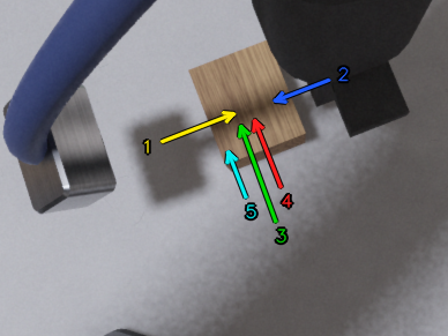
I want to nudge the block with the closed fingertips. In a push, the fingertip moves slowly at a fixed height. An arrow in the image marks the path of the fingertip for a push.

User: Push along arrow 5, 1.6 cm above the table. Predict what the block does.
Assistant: It slides, and turns clockwise by about 10° (seen from above).
